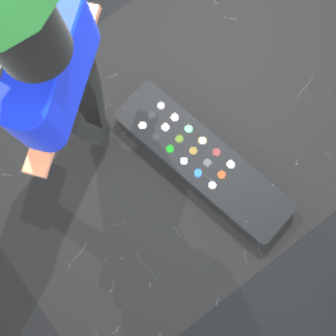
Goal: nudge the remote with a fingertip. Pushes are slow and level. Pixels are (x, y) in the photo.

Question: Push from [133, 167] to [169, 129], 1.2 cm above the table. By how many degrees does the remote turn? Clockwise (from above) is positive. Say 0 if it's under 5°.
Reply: 21
